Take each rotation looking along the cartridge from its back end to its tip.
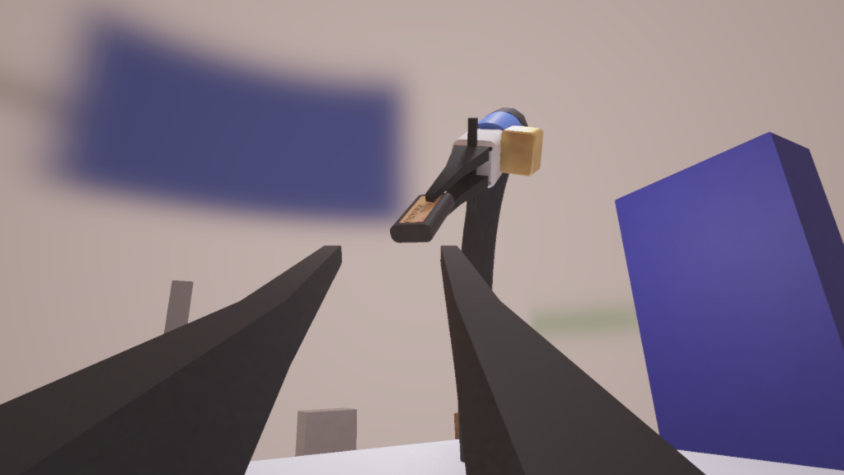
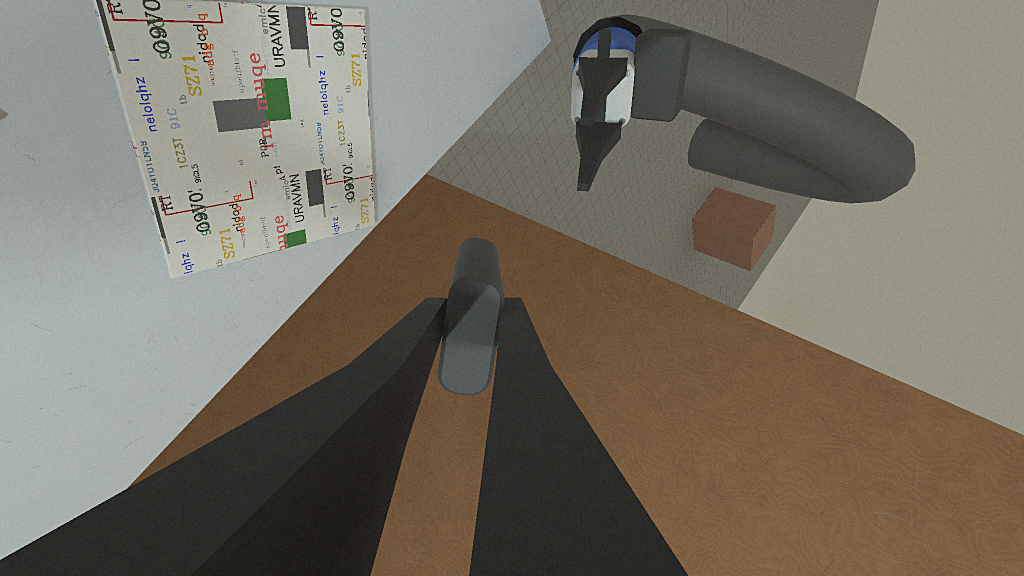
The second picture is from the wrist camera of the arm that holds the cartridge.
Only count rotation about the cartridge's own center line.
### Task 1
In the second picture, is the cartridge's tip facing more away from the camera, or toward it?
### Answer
away
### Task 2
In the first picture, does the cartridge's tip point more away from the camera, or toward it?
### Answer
toward
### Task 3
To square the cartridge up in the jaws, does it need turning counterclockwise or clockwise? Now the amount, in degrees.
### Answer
counterclockwise, 9.4°
